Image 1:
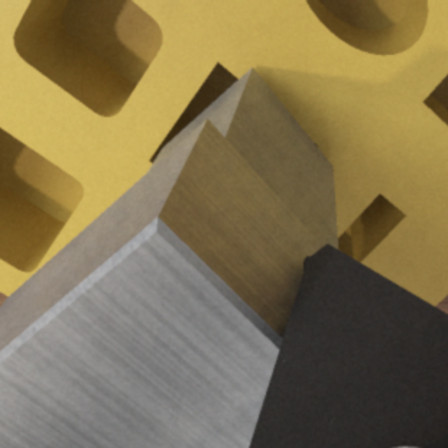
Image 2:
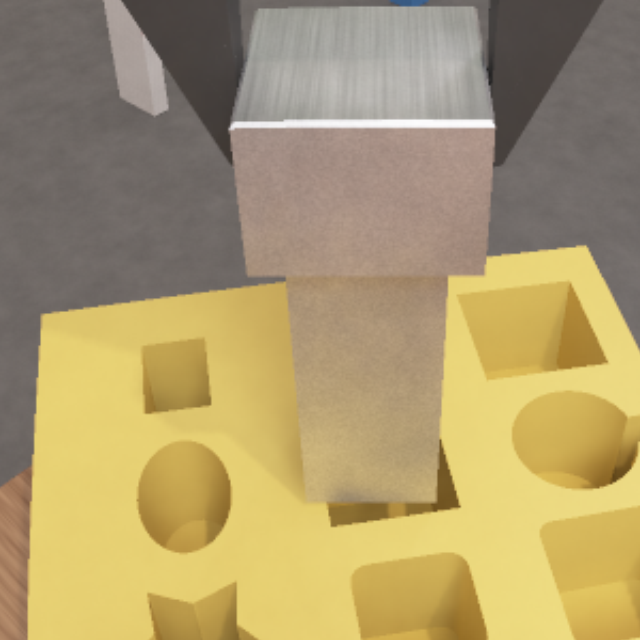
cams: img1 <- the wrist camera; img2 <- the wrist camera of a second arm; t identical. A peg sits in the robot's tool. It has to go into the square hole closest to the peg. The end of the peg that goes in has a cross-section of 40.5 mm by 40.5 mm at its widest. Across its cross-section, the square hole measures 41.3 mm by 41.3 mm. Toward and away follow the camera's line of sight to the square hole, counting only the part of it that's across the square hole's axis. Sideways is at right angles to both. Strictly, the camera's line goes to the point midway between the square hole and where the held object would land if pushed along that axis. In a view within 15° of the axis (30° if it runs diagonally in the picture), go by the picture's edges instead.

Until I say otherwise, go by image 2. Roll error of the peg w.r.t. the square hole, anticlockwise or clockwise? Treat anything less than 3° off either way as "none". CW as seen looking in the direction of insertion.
clockwise
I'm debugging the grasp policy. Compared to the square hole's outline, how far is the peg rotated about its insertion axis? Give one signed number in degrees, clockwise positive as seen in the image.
11.1°
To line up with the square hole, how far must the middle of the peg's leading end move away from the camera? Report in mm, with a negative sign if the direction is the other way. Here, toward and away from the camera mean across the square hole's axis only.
-4
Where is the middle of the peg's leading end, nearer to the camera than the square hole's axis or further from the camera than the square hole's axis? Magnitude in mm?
further, 4 mm
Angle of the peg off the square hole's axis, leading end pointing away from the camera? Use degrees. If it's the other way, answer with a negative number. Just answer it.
+0.2
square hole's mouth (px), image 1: (233, 153)
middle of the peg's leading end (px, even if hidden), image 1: (249, 156)
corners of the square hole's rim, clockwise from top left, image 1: (217, 61), (319, 146), (246, 232), (148, 160)
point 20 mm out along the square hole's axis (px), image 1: (226, 174)
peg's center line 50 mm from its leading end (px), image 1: (233, 215)
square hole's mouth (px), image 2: (384, 467)
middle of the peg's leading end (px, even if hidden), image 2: (372, 454)
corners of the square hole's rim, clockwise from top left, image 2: (312, 428), (432, 411), (460, 507), (331, 527)
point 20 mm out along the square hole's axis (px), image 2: (384, 426)
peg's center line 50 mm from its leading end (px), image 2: (370, 345)
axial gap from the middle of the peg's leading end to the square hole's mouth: 2 mm
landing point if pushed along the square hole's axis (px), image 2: (372, 458)
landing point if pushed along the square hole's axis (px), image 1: (249, 154)
